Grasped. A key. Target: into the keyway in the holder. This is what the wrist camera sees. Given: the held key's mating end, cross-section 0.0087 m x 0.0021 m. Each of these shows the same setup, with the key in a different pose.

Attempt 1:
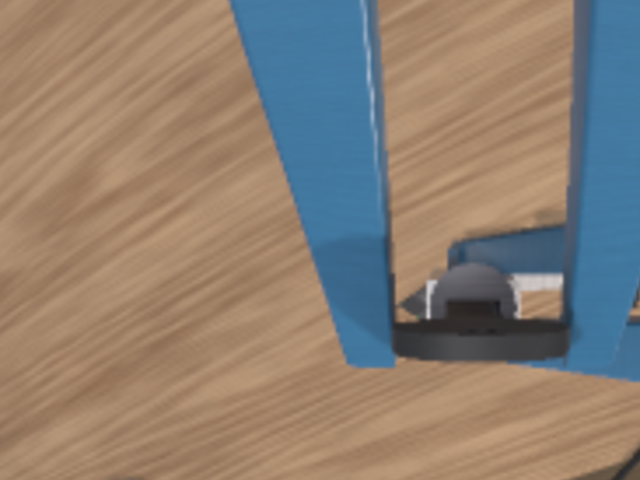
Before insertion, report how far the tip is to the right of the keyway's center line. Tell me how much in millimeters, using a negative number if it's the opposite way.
0.0

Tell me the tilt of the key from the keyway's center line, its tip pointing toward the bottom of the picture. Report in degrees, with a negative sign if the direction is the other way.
0

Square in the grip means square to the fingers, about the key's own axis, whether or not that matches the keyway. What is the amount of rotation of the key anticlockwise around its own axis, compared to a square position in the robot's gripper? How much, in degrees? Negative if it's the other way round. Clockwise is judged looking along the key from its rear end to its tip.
0

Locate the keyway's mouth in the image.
(473, 306)

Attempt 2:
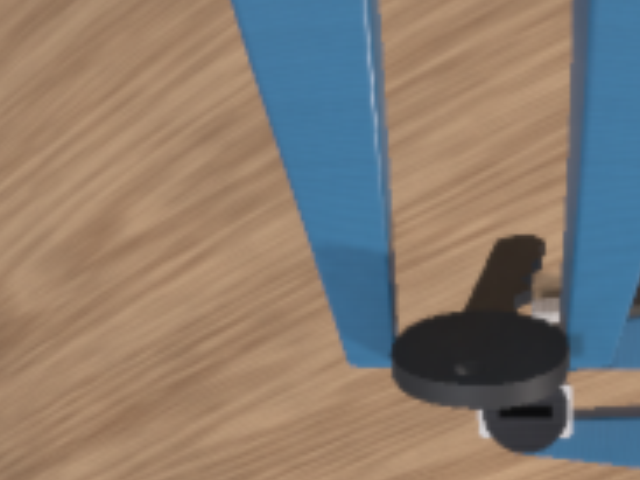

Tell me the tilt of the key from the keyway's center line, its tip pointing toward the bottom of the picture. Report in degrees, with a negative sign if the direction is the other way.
-18

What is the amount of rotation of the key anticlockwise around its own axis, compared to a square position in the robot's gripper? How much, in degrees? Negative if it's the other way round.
+2

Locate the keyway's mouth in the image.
(525, 411)

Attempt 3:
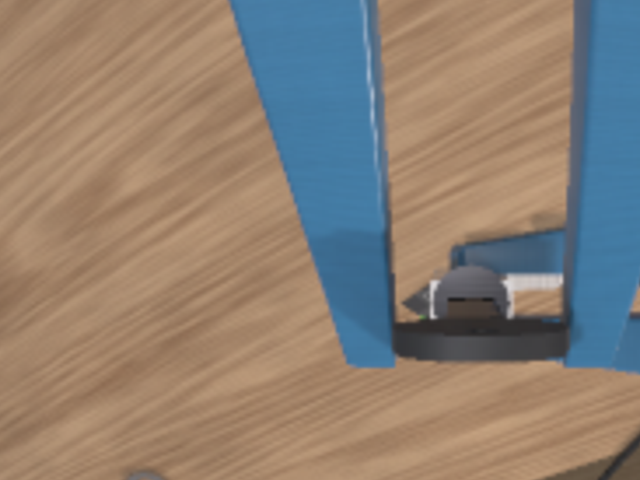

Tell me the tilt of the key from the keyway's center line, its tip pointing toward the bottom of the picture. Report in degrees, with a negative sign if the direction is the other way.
0

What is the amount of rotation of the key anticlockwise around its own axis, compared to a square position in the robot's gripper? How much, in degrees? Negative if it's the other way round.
0

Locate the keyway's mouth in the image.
(471, 303)

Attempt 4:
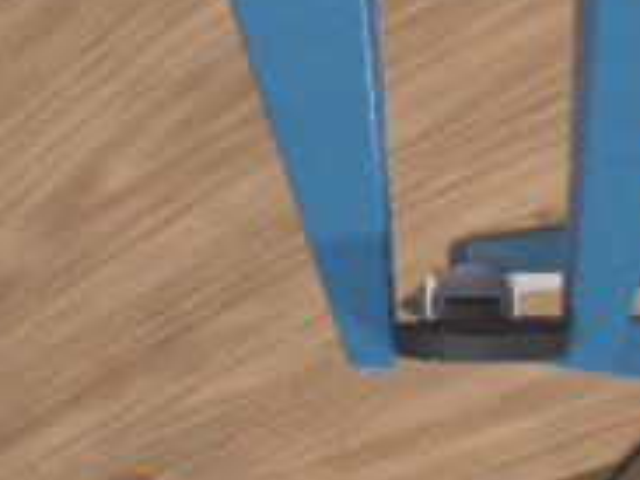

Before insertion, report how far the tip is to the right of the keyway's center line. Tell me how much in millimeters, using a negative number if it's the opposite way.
0.0

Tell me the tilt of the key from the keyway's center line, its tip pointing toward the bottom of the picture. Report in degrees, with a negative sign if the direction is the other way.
0

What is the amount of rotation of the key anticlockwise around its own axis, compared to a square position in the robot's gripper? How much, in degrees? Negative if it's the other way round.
0

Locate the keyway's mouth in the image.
(472, 304)

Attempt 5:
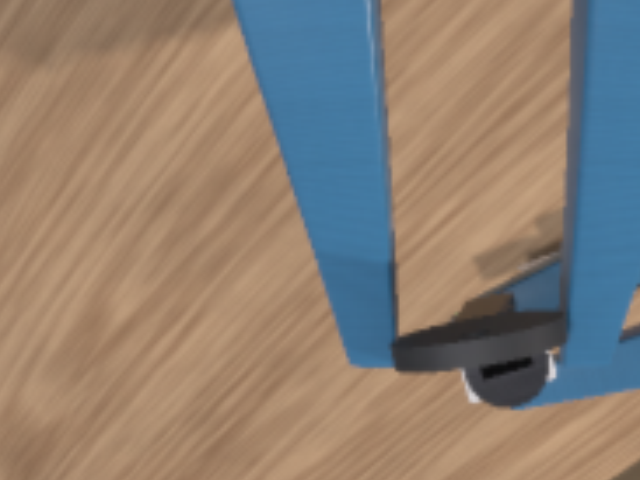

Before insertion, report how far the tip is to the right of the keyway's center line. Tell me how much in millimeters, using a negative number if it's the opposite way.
-2.5

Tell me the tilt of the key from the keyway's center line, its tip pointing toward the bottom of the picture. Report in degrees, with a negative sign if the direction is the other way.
-2

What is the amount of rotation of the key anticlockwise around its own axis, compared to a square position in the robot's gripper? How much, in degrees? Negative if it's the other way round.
+10

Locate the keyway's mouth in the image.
(506, 365)

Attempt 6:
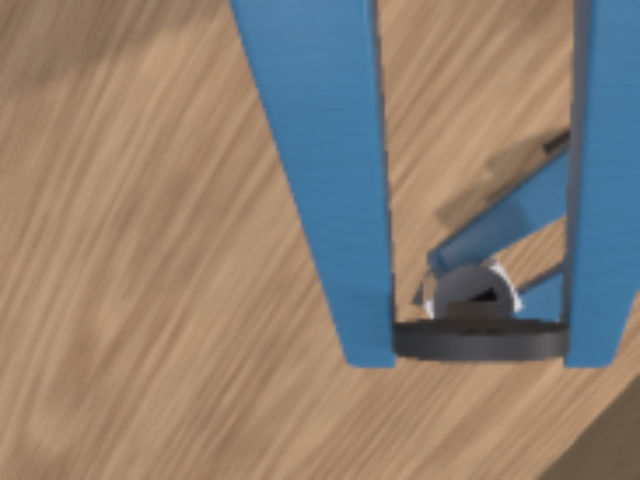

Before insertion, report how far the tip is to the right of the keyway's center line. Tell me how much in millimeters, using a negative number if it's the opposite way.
-0.7

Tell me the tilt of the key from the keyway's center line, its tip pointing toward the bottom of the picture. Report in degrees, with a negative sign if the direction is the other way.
+2

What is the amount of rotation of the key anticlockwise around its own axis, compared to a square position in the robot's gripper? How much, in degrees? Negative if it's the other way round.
0

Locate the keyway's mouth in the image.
(473, 305)

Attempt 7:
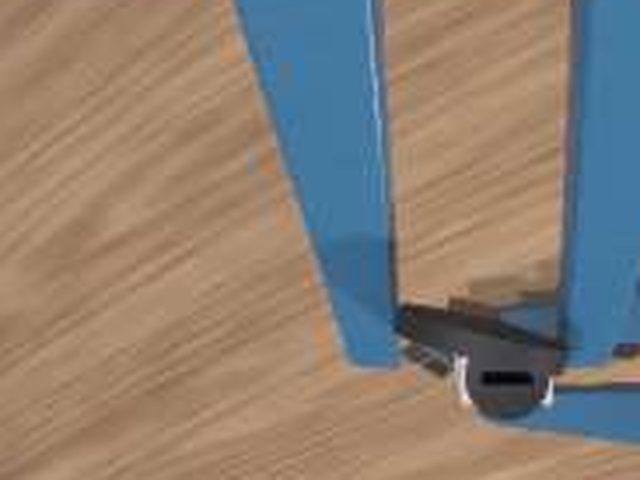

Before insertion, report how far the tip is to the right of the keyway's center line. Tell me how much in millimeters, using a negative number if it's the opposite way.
-5.9

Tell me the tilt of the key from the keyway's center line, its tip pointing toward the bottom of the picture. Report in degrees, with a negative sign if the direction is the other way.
-2

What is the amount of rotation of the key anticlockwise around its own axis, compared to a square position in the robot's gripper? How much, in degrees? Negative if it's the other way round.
-14

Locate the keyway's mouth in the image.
(507, 378)

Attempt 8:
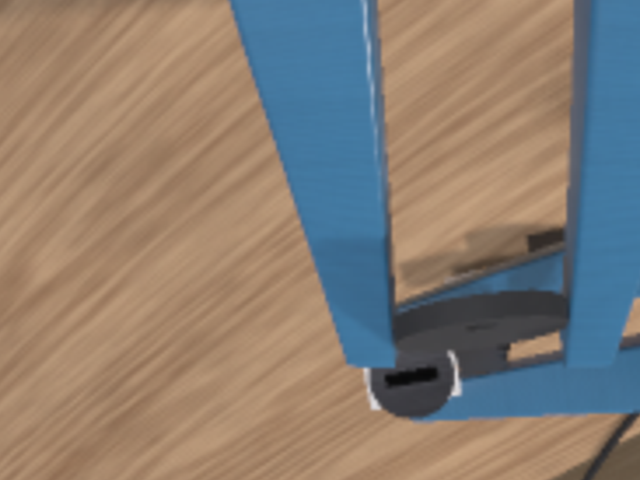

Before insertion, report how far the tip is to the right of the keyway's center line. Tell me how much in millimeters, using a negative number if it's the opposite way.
+12.4

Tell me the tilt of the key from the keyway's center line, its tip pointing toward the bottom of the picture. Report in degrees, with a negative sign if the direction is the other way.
+15

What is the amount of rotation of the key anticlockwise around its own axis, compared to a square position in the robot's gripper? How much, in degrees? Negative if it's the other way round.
+7

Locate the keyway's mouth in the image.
(411, 376)
